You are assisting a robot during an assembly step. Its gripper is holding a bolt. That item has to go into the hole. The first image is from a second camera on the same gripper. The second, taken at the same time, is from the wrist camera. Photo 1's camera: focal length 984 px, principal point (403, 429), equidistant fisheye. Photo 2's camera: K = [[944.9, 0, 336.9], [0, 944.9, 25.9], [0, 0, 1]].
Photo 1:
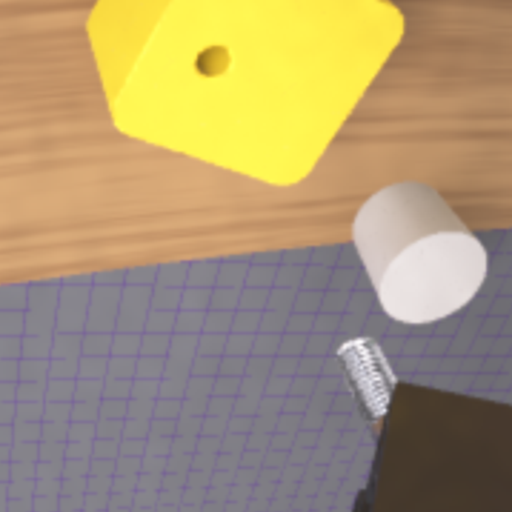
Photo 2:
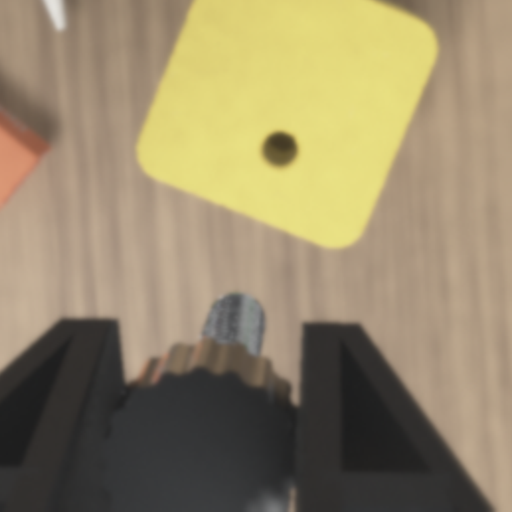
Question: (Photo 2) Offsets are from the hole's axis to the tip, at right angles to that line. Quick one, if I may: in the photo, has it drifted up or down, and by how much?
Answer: Down, 1 mm

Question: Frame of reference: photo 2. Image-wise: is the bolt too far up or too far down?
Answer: Too far down
